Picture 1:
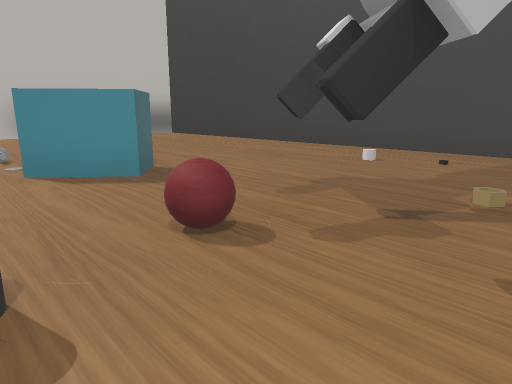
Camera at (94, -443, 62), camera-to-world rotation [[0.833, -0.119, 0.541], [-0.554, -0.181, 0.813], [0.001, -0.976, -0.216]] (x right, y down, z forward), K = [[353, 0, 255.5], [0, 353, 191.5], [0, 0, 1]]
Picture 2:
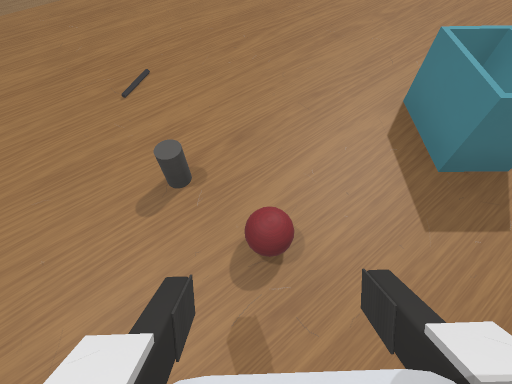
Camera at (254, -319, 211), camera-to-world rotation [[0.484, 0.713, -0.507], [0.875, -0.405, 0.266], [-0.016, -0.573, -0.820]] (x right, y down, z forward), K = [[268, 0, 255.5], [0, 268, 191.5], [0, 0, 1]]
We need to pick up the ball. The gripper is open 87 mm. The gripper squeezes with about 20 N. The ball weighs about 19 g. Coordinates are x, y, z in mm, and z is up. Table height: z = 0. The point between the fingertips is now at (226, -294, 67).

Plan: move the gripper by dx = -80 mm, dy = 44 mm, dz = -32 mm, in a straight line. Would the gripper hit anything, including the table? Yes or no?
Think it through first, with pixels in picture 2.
Path of the gripper's tip: (277, 291) to (269, 186)
Height above the table: 67 mm to 34 mm
Nothing is in the way.
Answer: No

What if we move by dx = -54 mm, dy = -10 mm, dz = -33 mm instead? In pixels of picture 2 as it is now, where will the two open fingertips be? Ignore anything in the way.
(162, 244) and (284, 240)

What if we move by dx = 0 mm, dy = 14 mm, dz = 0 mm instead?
(217, 281) and (380, 275)

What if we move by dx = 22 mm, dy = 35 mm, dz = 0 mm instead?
(273, 299) and (443, 293)

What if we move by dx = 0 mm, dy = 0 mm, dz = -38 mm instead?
(206, 309) and (343, 304)

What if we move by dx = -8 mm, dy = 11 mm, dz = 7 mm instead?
(204, 265) and (370, 260)

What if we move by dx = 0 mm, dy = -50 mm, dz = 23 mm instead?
(66, 342) and (282, 335)

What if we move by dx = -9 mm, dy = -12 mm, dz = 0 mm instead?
(166, 289) and (331, 283)
